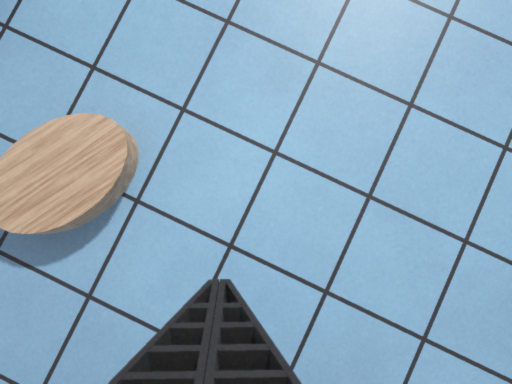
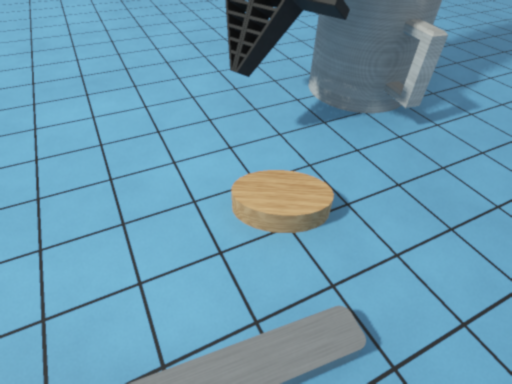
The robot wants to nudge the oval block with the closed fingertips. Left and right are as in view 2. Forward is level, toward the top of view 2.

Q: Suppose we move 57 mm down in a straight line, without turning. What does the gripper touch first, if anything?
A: The table
